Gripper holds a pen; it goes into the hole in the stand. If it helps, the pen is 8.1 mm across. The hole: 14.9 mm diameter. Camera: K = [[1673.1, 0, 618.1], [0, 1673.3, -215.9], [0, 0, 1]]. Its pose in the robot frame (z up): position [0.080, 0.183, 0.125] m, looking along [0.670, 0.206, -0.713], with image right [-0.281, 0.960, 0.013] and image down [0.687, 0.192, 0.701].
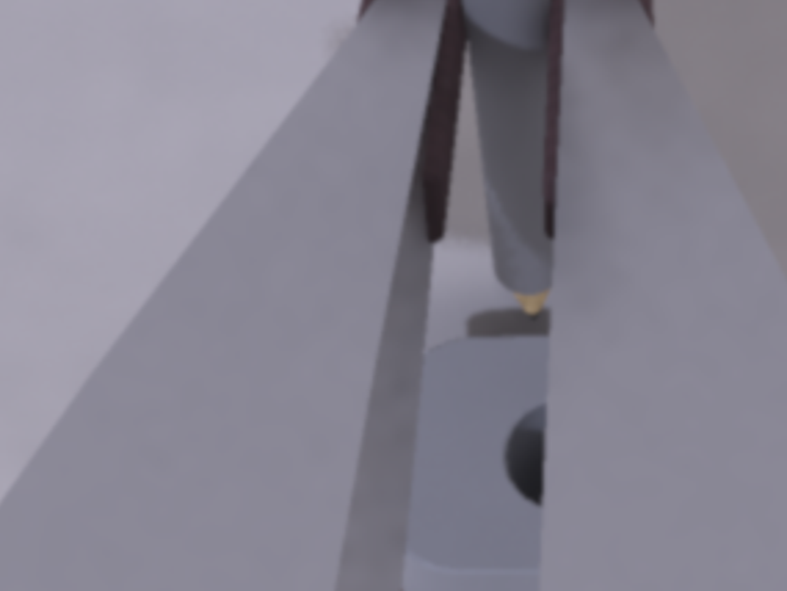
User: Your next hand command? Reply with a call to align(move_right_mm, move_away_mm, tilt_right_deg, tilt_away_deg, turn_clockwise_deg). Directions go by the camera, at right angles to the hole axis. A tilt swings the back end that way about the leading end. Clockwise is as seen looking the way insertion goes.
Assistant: align(2.1, 2.0, 0, 0, 0)

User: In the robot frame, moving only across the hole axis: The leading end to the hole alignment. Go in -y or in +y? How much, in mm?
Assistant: +y, 1.8 mm

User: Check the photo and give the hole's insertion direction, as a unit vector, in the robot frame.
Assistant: [0.96, 0.28, 0.00]

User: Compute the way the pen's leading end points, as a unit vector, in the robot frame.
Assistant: [0.96, 0.29, 0.00]

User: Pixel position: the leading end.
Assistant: (533, 316)

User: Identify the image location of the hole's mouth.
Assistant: (560, 452)

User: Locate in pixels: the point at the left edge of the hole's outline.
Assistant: (505, 457)

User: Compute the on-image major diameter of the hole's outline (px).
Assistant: 110 px

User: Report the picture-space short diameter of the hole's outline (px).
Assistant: 106 px

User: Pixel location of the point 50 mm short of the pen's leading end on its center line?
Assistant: (512, 61)

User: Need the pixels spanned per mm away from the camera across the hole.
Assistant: 7.2

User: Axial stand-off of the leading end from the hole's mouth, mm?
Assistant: 41.8 mm

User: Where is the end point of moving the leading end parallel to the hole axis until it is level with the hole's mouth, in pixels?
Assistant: (546, 468)

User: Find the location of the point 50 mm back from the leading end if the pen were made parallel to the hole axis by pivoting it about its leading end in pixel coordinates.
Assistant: (513, 63)

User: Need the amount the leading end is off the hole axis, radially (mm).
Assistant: 2.9 mm
